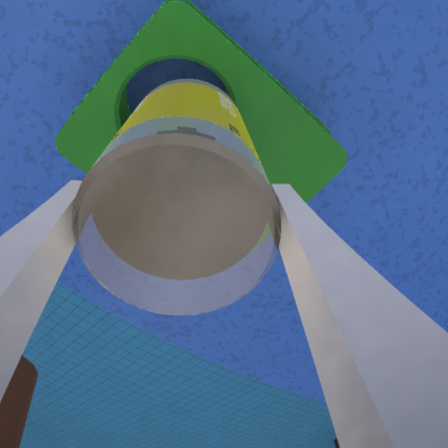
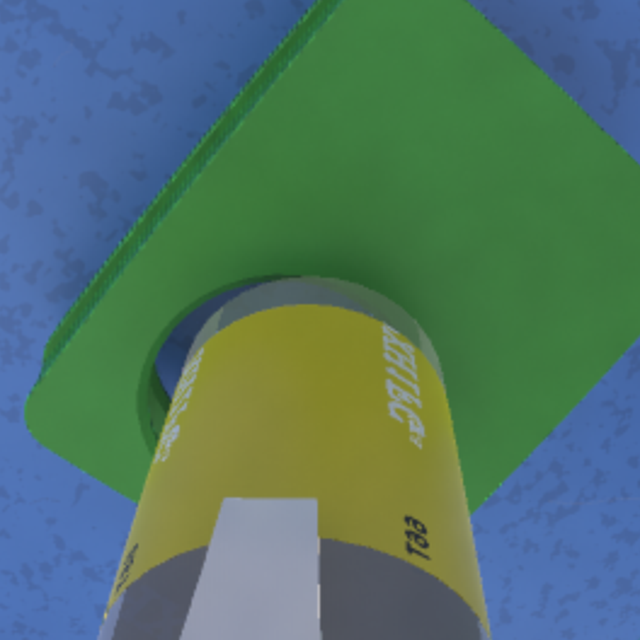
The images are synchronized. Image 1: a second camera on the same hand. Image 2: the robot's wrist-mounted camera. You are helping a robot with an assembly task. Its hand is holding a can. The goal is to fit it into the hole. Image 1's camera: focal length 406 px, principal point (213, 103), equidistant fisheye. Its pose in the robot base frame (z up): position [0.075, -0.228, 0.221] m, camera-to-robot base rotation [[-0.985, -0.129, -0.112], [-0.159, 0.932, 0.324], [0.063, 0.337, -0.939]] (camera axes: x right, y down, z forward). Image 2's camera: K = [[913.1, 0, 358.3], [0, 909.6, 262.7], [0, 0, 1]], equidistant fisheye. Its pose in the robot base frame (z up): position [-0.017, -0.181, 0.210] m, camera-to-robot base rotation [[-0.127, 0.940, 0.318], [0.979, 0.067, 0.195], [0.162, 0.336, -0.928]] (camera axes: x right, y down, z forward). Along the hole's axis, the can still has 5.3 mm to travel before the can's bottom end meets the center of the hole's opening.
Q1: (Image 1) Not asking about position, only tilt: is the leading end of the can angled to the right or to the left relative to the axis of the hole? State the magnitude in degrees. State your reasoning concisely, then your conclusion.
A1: Leading end at (187, 133)
50 mm back along its center line: (182, 172)
If it were straight, that would be at (188, 192)
The difference has a component of 6.1 px to the left
At about 2.94 px/mm, that's 6.1 / 2.94 = 2.1 mm
Its rear end leans asin(2.1 / 50) = 2° that way, so its leading end points to the right
So: 2° right
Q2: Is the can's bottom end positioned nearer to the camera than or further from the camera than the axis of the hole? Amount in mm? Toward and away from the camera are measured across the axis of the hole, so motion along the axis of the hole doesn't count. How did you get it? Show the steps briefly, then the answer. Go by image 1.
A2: Image 1: leading end at (187, 133), hole at (175, 115)
Image 2: leading end at (313, 391), hole at (278, 406)
Let g be the gap along the axis, d the offset away from image 1's camera, and s the offset to the right in image 1
s ≈ 5.8 mm
In image 1 it looks 7.8 mm out along the axis: 0.37 g + 0.93 d - 0.04 s = 7.8
In image 2 it looks -1.6 mm out along the axis: 0.48 g + 0.12 d - 0.87 s = -1.6
Solving: g = 5.6 mm, d = 6.4 mm
So: 6.4 mm further
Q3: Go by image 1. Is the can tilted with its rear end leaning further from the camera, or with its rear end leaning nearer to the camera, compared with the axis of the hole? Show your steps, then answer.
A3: If it were straight, the can would be seen about 24° from end-on
It's seen about 15° from end-on
Its rear end leans 24 - 15 = 9° nearer to the camera, so its leading end points further from the camera
So: nearer
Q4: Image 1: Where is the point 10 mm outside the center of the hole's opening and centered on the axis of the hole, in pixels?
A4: (174, 124)
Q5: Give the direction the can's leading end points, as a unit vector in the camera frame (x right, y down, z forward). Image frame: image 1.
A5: [-0.03, -0.19, 0.98]
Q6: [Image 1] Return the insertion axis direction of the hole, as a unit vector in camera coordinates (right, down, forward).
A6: [-0.06, -0.34, 0.94]
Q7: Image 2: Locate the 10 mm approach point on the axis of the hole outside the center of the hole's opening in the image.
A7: (282, 430)
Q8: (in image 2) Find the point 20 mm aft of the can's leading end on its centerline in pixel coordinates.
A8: (309, 448)
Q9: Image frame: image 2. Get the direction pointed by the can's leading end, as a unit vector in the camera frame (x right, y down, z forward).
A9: [-0.01, -0.38, 0.93]
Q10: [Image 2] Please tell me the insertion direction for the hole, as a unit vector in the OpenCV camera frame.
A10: [-0.16, -0.34, 0.93]
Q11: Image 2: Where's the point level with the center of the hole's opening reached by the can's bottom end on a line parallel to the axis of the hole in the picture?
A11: (309, 379)
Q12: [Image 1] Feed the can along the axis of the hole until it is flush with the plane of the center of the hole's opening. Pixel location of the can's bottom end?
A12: (187, 129)
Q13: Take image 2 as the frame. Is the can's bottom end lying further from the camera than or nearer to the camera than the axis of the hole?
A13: nearer
